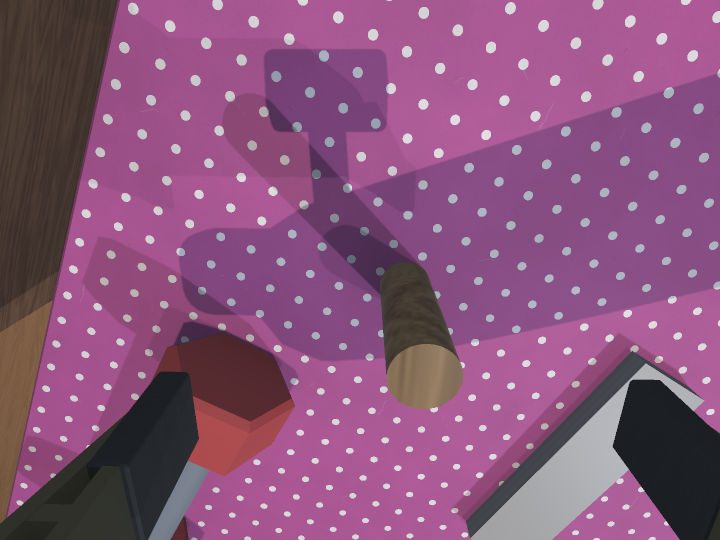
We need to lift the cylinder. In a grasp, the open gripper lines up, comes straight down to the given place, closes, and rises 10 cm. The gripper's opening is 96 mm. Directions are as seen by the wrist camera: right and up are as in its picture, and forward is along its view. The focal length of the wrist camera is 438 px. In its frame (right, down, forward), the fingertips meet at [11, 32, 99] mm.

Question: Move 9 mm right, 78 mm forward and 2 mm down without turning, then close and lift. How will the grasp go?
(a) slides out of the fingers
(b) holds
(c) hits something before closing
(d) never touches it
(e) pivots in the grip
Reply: b

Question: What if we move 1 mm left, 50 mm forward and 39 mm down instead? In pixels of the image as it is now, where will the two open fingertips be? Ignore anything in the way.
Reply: [247, 475] and [529, 480]

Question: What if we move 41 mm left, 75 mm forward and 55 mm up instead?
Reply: [162, 210] and [404, 213]

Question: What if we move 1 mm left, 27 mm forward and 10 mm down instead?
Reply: [225, 413] and [559, 419]

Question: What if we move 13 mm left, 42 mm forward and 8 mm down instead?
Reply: [205, 392] and [502, 397]

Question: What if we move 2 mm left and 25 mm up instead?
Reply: [186, 296] and [611, 303]

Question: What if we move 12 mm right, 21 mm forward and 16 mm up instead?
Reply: [266, 326] and [616, 331]

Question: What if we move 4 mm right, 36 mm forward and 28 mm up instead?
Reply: [252, 280] and [564, 285]

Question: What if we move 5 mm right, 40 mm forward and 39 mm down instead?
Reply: [258, 489] and [560, 494]
